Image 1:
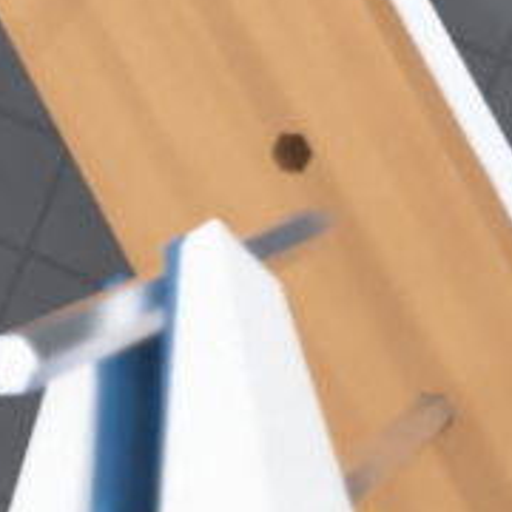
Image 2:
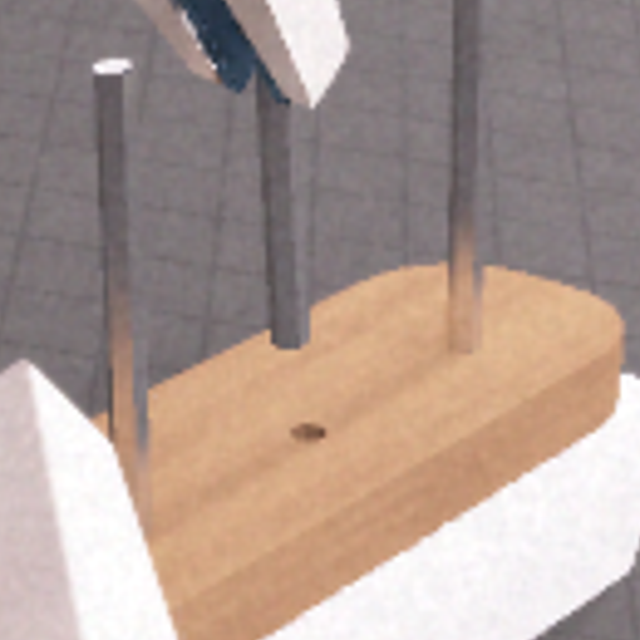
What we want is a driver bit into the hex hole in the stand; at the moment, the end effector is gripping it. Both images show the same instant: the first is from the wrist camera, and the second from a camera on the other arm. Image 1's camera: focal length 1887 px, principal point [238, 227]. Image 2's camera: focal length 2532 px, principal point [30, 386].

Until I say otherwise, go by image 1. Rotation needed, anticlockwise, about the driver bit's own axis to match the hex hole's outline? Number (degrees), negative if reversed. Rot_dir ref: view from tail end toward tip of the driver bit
-7
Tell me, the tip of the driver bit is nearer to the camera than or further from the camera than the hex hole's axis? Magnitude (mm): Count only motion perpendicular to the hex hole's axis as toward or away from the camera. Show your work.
Image 1: tip at [317, 226], hex hole at [291, 153]
Image 2: tip at [290, 344], hex hole at [309, 432]
Let g be the gap along the axis, d the offset away from image 1's camera, and s the offset downward in image 1
s ≈ 5.6 mm
In image 1 it looks -0.3 mm out along the axis: 0.35 g + 0.94 d - 0.05 s = -0.3
In image 2 it looks 7.1 mm out along the axis: 0.89 g + 0.34 d - 0.29 s = 7.1
Solving: g = 11.4 mm, d = -4.3 mm
Final answer: nearer, 4.3 mm
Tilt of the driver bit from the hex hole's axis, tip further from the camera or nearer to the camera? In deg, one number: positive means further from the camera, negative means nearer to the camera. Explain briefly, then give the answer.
If it were straight, the driver bit would be seen about 20° from end-on
It's seen about 23° from end-on
Its tail end leans 23 - 20 = 3° further from the camera, so its tip points nearer to the camera
Final answer: -3
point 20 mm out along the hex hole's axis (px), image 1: [190, 182]
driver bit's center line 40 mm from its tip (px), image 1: [30, 356]
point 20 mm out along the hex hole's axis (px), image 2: [308, 212]
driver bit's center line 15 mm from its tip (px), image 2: [281, 167]
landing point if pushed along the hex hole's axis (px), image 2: [291, 469]
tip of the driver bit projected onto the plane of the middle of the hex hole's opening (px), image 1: [366, 206]
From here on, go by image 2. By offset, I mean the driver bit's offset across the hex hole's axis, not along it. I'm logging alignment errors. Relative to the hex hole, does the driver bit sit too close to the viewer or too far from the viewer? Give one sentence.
It sits too close to the viewer.
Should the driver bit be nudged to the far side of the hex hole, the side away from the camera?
Yes
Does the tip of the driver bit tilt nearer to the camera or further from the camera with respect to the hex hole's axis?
nearer
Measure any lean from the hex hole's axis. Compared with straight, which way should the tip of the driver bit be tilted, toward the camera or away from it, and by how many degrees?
Away from the camera, 2°
